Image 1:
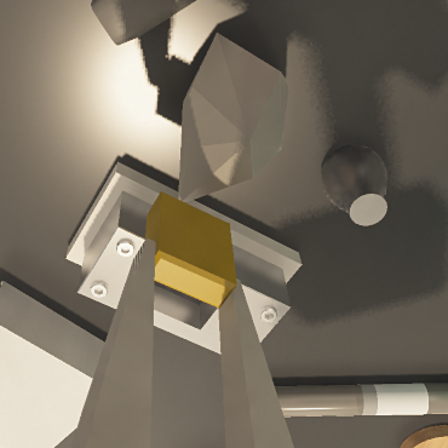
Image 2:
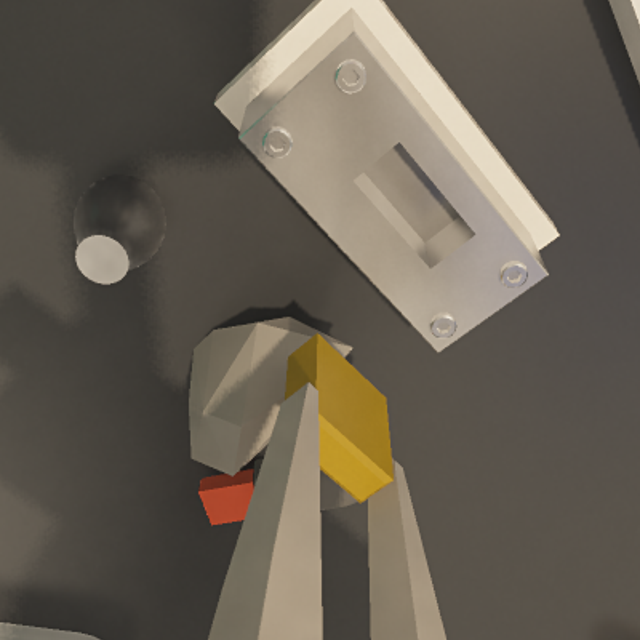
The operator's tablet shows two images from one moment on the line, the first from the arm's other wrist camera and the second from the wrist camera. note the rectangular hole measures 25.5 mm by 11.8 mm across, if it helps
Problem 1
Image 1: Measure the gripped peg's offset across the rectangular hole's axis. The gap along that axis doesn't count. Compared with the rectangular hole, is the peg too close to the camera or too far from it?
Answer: Too close
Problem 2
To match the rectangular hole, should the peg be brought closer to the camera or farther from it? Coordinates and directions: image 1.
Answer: Farther
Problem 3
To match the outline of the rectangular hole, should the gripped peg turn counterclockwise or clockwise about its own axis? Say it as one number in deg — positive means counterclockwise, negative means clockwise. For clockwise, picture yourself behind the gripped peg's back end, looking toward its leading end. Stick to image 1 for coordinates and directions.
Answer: -1.4
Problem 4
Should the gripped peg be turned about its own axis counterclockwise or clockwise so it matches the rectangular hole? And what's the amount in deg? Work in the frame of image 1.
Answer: 1.4 degrees clockwise
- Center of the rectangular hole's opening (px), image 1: [176, 303]
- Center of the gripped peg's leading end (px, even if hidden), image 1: [188, 217]
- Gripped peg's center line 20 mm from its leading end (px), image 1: [189, 256]
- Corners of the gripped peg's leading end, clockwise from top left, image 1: [162, 194], [223, 222], [212, 238], [152, 211]
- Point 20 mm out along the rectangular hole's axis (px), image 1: [176, 344]
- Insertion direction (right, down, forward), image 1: [0.00, -0.58, 0.81]
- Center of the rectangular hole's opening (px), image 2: [415, 208]
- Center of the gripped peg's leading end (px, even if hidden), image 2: [337, 374]
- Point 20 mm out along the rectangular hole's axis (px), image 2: [424, 249]
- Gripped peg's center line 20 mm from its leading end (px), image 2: [338, 427]
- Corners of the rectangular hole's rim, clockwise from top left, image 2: [353, 180], [399, 141], [476, 234], [430, 269]
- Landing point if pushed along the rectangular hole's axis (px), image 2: [337, 356]
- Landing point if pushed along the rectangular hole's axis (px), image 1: [188, 203]
